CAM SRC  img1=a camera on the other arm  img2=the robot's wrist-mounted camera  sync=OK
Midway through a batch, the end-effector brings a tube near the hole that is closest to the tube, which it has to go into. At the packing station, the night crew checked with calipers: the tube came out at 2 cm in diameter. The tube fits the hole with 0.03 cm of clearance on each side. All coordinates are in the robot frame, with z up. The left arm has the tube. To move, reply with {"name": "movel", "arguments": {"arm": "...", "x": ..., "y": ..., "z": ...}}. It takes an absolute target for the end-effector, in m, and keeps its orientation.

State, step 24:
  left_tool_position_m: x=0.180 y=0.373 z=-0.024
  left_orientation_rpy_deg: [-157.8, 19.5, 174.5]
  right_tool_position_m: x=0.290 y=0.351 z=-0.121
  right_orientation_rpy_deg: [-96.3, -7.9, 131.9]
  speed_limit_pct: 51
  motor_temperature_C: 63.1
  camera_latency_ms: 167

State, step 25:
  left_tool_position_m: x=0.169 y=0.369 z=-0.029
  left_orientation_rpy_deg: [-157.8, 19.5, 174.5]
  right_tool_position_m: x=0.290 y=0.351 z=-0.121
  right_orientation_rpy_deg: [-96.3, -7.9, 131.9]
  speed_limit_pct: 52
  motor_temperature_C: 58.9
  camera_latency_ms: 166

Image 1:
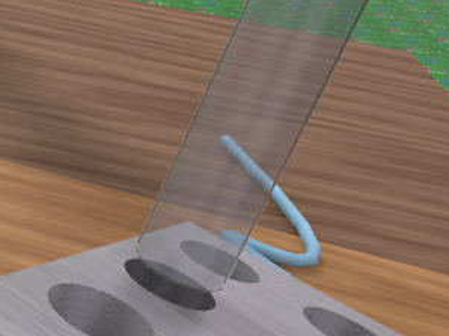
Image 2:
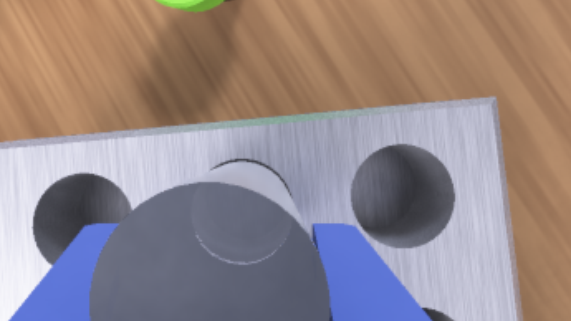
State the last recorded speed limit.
52%
